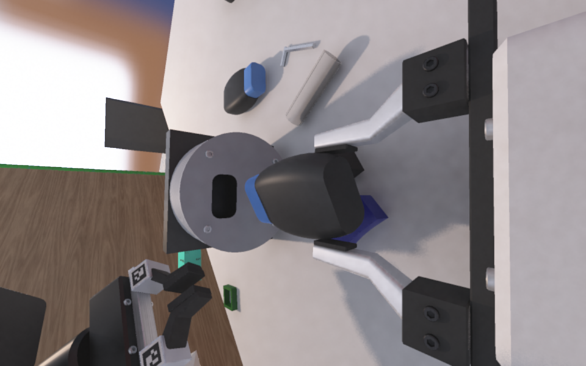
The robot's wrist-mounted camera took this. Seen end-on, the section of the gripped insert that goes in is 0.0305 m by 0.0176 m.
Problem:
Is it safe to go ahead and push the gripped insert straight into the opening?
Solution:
No. Swing the gripped insert's tail end 3° toward the bottom of the picture, pivoting on its tip. Twist it 26° clockwise, as seen from its tail end. Shift the gripped insert 12.5 mm to the near side. Then push it straight in.
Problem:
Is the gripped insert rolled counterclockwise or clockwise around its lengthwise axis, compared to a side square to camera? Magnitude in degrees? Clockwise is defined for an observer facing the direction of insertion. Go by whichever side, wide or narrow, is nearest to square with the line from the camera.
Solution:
Counterclockwise, 25°
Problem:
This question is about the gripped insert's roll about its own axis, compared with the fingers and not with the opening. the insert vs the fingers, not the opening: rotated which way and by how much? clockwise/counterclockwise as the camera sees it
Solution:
counterclockwise, 26°
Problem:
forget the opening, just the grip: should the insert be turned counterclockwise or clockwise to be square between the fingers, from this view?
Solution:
clockwise
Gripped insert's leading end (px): (261, 198)
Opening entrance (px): (224, 196)
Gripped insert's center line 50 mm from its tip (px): (315, 196)
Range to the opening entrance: 17.1 cm
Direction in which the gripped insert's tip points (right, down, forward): [-0.63, 0.07, 0.78]
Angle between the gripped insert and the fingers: 8°
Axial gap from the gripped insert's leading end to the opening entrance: 30.0 mm
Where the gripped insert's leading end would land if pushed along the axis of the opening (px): (240, 197)
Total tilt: 3°
